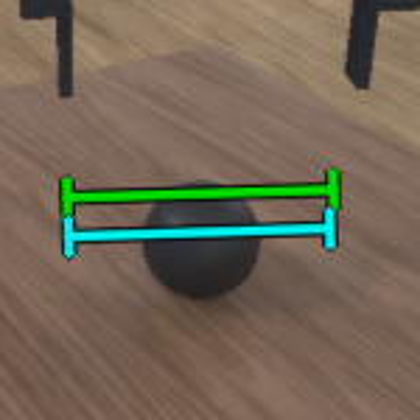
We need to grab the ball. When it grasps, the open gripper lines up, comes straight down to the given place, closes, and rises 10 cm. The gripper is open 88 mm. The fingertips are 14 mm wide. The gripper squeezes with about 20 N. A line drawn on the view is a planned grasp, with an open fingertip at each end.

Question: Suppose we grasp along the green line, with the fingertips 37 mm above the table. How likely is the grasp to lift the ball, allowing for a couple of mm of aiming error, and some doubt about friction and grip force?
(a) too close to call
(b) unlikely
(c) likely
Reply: b
